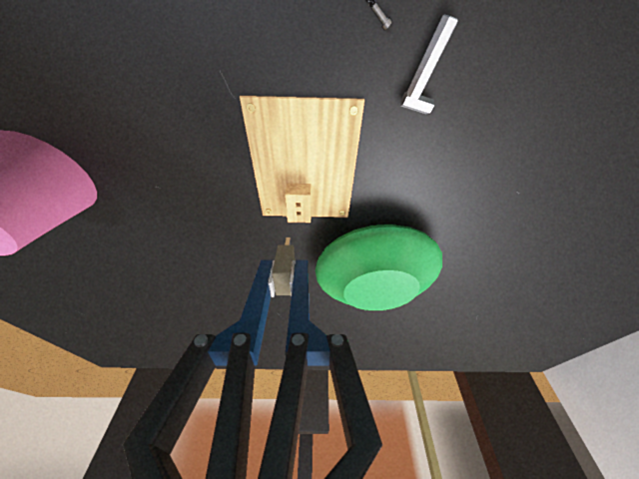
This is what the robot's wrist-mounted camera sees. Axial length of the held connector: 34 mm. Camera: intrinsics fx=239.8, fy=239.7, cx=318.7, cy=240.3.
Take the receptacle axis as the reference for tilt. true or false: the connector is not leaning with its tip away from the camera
false
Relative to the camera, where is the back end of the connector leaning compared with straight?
Toward the camera
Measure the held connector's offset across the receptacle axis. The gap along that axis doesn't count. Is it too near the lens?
No
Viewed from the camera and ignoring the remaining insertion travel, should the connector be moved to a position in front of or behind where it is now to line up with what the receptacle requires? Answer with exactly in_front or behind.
in_front
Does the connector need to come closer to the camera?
Yes.
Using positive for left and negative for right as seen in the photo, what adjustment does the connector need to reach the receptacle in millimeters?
-4 mm
